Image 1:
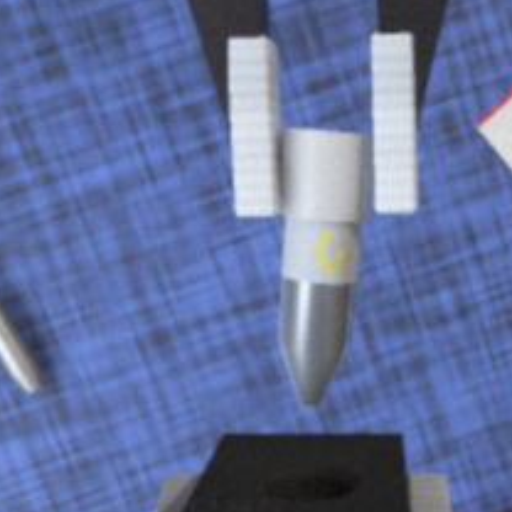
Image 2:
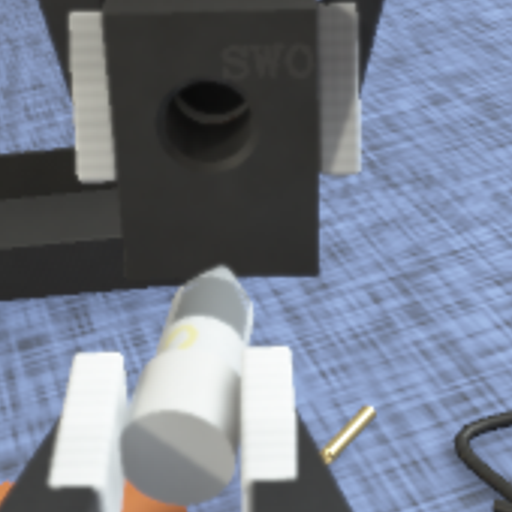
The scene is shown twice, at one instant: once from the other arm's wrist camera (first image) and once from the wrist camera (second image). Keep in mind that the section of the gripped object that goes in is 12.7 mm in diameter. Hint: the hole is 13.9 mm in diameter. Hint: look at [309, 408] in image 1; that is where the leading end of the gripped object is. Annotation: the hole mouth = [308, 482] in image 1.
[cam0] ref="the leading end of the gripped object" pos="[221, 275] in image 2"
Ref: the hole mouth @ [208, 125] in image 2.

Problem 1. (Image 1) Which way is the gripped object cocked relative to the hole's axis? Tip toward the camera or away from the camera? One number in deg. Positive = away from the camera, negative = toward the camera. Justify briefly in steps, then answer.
If it were straight, the gripped object would be seen about 76° from end-on
It's seen about 75° from end-on
Its back end leans 76 - 75 = 1° toward the camera, so its tip points away from the camera
=> 1

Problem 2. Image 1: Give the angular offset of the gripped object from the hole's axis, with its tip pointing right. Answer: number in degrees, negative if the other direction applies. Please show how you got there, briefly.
Tip at [309, 408]
30 mm back along its center line: [322, 237]
If it were straight, that would be at [307, 236]
The difference has a component of 15.3 px right
At about 5.95 px/mm, that's 15.3 / 5.95 = 2.6 mm
Its back end leans asin(2.6 / 30) = 5° that way, so its tip points left
=> -5

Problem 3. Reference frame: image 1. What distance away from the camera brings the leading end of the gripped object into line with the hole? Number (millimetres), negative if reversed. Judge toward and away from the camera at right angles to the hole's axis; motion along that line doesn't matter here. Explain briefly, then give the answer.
Image 1: tip at [309, 408], hole at [308, 482]
Image 2: tip at [221, 275], hole at [208, 125]
Let g be the gap along the axis, d the offset away from image 1's camera, and s the offset to the right in image 1
s ≈ 0.4 mm
In image 1 it looks 12.9 mm out along the axis: 0.95 g + 0.32 d = 12.9
In image 2 it looks 23.7 mm out along the axis: 0.4 g + 0.89 d + 0.21 s = 23.7
Solving: g = 5.5 mm, d = 24.1 mm
=> -24.1
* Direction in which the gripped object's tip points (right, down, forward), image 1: [-0.09, 0.97, 0.23]
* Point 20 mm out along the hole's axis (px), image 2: [201, 181]
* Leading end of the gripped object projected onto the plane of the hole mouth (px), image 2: [223, 258]
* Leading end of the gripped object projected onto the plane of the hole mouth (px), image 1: [310, 439]
